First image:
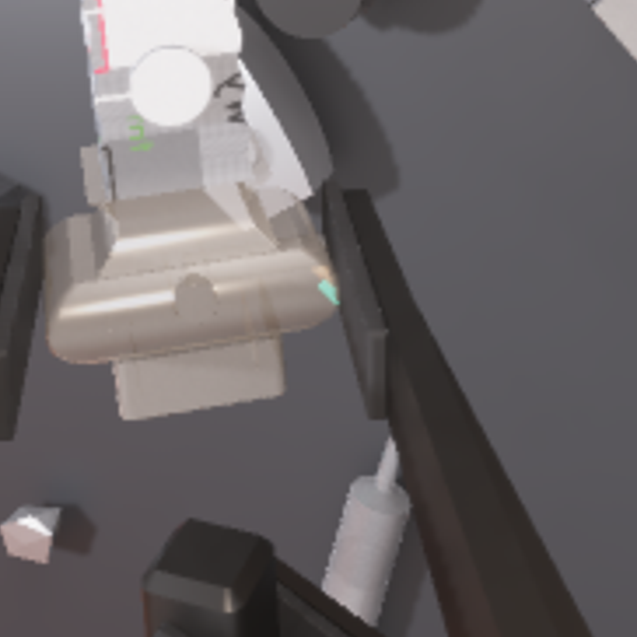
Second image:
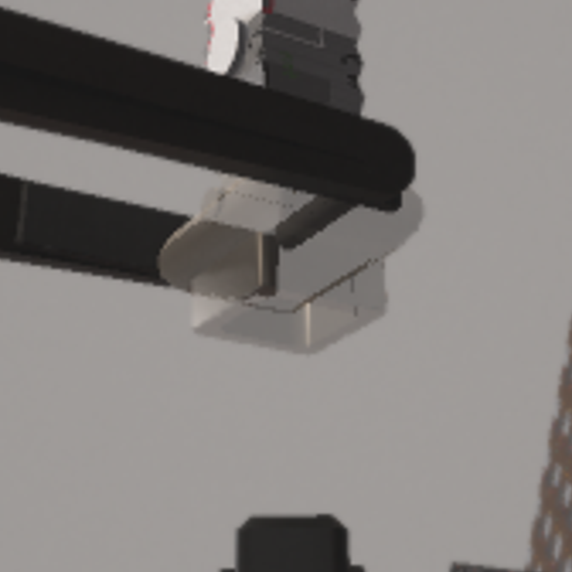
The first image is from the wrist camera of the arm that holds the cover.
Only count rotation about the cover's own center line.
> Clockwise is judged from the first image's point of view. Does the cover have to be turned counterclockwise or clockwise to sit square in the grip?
clockwise

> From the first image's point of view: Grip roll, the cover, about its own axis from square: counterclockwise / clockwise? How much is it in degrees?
counterclockwise, 6°

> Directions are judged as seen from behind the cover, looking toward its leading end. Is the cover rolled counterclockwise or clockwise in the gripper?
counterclockwise

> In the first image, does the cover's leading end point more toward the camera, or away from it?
away
